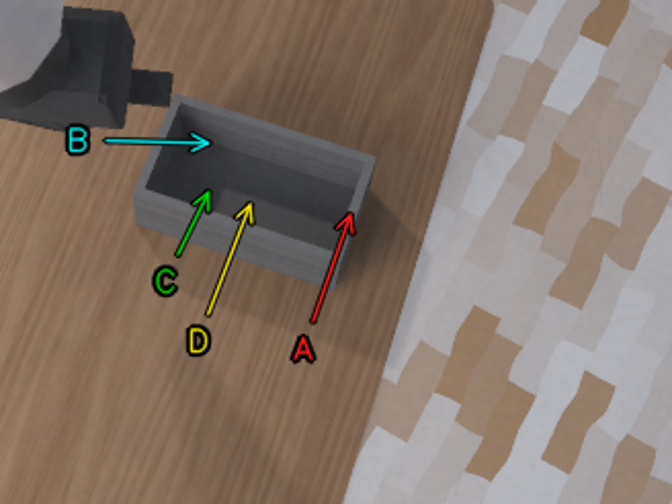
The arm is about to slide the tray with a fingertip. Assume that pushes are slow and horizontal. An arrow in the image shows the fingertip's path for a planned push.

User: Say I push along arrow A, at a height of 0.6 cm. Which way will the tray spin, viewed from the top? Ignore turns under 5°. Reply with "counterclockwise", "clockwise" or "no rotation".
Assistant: counterclockwise
